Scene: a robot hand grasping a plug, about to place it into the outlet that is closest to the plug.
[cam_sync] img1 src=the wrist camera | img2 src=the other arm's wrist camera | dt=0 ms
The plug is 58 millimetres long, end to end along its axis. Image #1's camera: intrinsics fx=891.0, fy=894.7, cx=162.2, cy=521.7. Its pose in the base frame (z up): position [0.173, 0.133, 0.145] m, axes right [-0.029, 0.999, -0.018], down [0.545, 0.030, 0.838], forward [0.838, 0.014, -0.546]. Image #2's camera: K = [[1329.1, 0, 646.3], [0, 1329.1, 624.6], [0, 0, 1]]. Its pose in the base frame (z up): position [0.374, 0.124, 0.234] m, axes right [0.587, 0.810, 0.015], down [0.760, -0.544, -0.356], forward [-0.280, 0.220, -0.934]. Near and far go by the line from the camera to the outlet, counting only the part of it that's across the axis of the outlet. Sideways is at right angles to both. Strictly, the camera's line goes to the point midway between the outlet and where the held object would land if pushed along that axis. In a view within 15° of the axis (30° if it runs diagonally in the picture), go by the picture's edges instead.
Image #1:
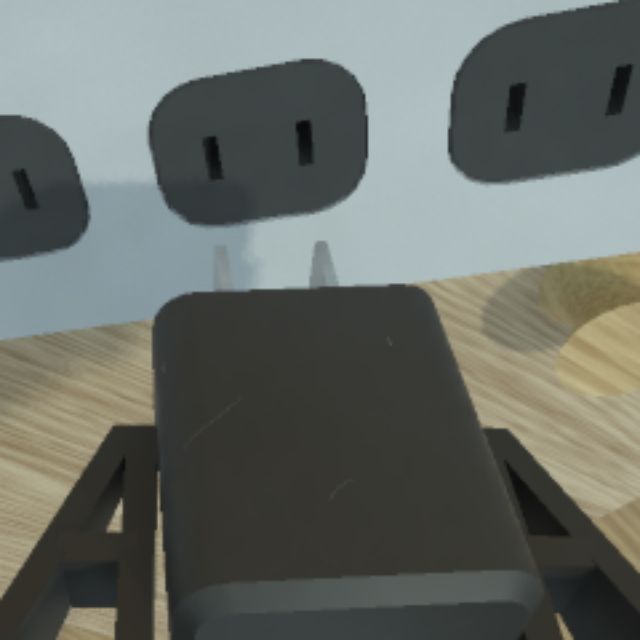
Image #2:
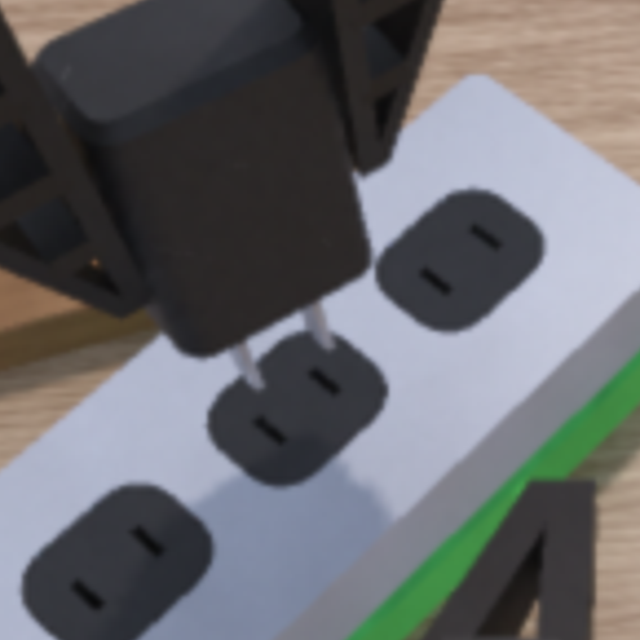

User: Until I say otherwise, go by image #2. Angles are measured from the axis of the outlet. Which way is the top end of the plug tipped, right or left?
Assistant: It's tipped right.
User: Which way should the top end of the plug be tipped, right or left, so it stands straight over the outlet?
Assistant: It should be tipped left.
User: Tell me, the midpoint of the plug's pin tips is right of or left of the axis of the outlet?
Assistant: right
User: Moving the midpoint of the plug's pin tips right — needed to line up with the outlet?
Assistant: no
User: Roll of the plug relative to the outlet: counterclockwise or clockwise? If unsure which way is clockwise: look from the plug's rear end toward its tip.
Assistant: clockwise
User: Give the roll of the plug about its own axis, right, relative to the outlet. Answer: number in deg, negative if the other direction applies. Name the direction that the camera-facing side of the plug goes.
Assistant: -11
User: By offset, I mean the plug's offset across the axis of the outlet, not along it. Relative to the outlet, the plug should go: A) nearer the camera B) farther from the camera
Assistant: B
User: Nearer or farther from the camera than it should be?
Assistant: nearer
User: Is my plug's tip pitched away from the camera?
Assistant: No.
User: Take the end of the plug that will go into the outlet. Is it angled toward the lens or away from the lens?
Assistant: Toward the lens
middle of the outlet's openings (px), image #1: (258, 151)
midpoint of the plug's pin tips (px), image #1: (268, 262)
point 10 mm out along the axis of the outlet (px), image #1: (261, 197)
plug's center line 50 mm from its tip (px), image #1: (335, 581)
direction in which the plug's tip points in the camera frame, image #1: [-0.05, -0.78, 0.63]
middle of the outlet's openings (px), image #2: (297, 405)
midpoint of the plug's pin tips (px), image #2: (285, 357)
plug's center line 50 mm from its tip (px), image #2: (192, 95)
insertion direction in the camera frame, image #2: [-0.01, 0.36, 0.93]
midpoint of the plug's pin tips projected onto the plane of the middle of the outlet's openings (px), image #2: (312, 417)
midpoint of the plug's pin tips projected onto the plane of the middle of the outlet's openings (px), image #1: (262, 172)
